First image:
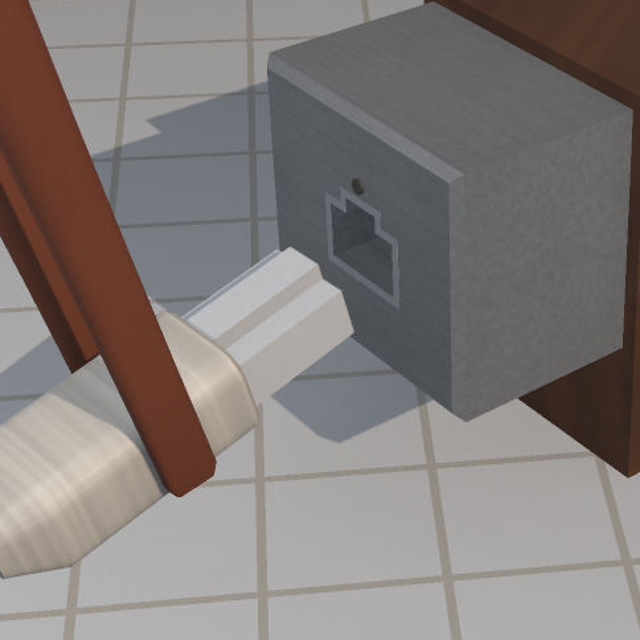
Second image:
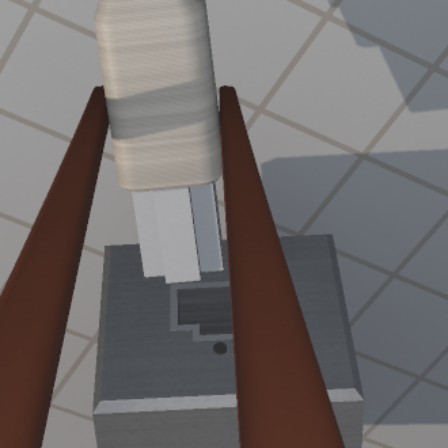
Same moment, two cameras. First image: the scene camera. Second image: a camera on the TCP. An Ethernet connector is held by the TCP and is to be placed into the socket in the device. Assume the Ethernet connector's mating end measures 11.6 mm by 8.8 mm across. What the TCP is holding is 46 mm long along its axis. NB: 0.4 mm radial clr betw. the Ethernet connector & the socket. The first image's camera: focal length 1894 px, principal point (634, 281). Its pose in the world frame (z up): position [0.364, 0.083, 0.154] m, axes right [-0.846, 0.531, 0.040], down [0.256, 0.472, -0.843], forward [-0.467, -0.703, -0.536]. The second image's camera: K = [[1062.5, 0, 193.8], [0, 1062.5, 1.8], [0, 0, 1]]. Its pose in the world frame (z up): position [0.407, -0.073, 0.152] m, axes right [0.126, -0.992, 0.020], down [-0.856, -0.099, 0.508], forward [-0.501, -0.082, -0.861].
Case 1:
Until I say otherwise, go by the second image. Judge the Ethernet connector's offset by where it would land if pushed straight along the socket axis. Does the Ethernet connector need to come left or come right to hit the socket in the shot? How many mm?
Right, 5 mm

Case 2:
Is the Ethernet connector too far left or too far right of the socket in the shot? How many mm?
Left, 5 mm

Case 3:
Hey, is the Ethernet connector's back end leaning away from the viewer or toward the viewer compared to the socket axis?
away

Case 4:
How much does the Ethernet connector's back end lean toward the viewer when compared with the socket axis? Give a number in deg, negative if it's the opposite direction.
-14

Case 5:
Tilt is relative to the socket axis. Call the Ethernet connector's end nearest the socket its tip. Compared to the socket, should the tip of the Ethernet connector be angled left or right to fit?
Left.

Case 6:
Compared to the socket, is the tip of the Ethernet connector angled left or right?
Right.

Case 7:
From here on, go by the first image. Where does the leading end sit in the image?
(316, 289)

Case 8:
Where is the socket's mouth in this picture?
(362, 249)

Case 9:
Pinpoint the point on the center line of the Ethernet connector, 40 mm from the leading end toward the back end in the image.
(24, 504)

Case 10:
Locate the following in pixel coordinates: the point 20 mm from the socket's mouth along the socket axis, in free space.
(215, 307)

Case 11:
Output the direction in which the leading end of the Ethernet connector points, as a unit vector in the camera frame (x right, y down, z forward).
[0.68, -0.56, 0.47]

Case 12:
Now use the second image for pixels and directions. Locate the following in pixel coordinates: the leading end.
(184, 263)

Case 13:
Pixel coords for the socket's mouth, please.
(217, 304)

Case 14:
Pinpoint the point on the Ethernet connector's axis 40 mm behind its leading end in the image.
(150, 8)

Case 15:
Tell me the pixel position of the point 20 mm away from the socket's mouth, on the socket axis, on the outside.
(212, 205)

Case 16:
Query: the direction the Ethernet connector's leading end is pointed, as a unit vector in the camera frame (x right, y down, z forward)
[0.12, 0.95, 0.28]

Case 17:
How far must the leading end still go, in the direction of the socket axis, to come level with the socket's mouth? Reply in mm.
10 mm

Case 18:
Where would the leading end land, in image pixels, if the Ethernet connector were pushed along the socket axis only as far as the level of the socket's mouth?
(188, 308)

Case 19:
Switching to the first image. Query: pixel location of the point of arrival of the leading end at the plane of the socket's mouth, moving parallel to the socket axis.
(384, 262)
